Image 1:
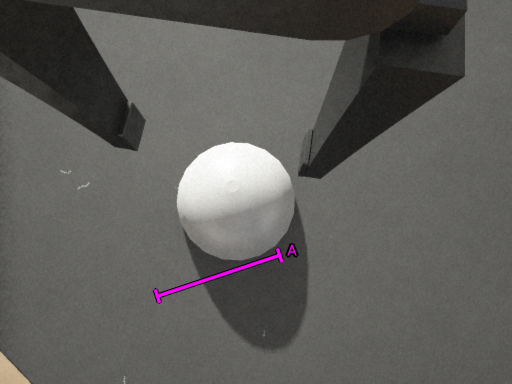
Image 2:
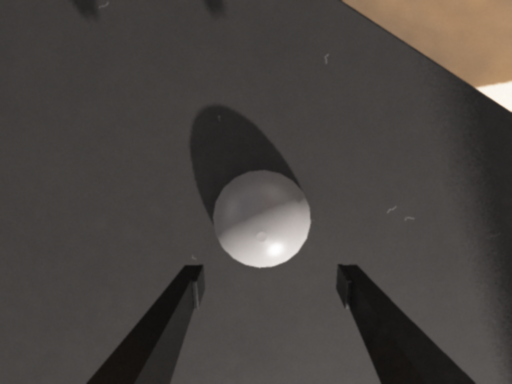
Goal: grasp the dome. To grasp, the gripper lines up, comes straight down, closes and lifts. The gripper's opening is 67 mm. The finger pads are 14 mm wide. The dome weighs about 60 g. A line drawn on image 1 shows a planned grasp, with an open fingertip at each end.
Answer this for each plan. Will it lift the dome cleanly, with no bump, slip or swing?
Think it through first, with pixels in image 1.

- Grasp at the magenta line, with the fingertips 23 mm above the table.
Open fingertips: (157, 296) and (279, 255)
Way in: clear.
Between the pads: nothing. They close 5 mm to the side of it.
Answer: No
